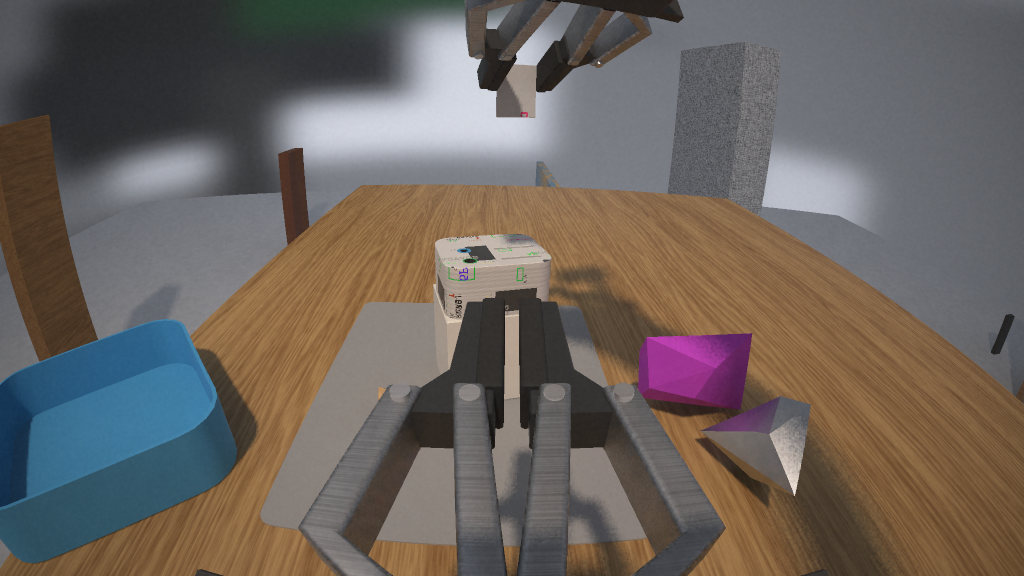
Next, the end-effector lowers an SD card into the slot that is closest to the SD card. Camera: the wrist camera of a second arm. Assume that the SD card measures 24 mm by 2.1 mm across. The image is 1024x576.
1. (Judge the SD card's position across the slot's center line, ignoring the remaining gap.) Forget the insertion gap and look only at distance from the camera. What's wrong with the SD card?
Too far from the camera.

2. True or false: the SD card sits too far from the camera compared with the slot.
True

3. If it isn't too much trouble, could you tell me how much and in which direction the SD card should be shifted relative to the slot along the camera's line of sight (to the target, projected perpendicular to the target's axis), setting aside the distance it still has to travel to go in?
4.4 mm toward the camera

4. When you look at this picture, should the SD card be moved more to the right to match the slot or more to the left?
right

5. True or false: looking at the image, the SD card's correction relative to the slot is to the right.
True

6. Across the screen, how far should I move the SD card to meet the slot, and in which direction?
1.4 mm to the right
